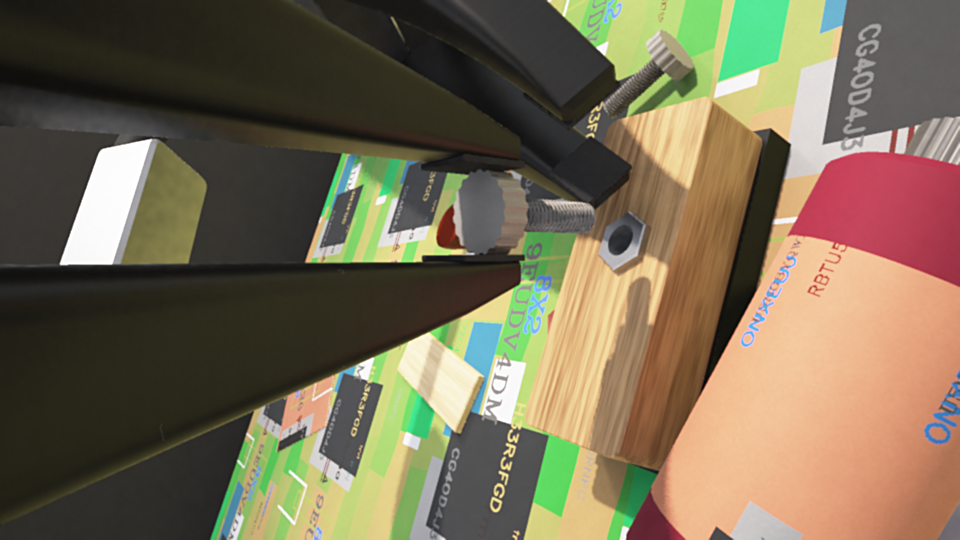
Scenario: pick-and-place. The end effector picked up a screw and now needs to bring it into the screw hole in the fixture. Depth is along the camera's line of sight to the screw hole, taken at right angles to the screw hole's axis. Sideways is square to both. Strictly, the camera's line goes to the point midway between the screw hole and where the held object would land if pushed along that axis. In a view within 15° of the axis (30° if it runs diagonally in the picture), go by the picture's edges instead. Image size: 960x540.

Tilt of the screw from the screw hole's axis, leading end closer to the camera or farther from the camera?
farther
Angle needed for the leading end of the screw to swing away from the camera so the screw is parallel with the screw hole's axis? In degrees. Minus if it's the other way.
-14
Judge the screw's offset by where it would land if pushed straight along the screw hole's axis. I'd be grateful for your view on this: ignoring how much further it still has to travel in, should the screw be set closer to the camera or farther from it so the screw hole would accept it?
farther
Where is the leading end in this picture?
[584, 218]
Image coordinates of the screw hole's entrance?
[620, 240]
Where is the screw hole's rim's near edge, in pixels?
[629, 245]
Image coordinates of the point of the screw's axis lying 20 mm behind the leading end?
[526, 215]
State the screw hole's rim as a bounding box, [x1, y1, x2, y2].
[608, 224, 632, 255]
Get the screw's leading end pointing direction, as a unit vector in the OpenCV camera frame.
[0.79, -0.02, 0.62]
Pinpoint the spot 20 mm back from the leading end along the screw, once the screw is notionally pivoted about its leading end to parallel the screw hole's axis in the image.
[525, 187]
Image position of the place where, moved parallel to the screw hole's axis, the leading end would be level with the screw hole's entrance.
[639, 246]
